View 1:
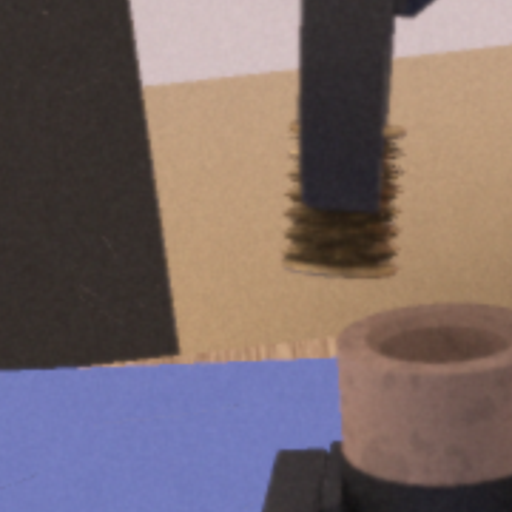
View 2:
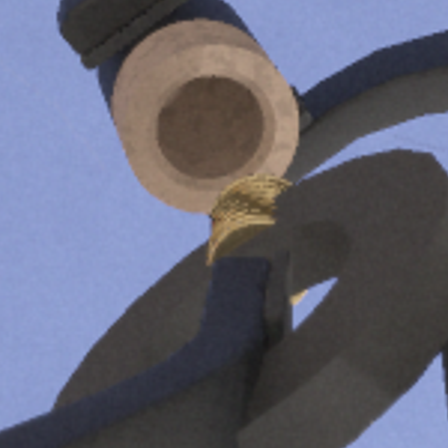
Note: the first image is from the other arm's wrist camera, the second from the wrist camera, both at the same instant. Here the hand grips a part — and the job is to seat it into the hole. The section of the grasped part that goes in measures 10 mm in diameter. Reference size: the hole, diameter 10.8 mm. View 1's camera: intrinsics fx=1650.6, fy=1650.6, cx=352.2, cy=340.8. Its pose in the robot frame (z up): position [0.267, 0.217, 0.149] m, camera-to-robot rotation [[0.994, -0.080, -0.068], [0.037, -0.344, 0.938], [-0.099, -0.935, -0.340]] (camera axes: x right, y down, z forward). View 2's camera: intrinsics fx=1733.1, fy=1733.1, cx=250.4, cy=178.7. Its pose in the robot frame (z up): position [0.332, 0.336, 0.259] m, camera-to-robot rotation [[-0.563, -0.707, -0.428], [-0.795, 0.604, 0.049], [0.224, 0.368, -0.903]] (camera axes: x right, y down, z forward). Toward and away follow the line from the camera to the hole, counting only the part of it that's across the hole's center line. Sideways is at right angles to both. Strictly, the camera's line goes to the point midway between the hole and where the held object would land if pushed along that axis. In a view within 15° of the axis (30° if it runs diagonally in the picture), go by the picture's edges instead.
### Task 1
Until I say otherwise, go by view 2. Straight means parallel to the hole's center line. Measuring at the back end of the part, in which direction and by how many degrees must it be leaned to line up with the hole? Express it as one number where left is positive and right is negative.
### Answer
-11°

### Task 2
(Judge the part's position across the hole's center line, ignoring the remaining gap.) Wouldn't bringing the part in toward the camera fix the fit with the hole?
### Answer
Yes

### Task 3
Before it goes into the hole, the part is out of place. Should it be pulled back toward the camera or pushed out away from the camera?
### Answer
Pulled back
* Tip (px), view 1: (339, 270)
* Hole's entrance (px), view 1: (442, 336)
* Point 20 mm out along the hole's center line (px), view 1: (432, 94)
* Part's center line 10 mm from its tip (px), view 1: (346, 147)
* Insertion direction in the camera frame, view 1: [0.06, 0.94, 0.33]
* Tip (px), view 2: (261, 218)
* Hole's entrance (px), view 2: (212, 131)
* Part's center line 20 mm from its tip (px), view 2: (259, 308)
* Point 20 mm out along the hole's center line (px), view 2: (251, 203)
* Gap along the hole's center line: 0.6 cm
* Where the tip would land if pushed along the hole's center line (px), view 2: (250, 198)
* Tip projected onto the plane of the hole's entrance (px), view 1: (343, 335)

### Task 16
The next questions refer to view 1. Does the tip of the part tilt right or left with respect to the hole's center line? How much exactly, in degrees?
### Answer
7 degrees left
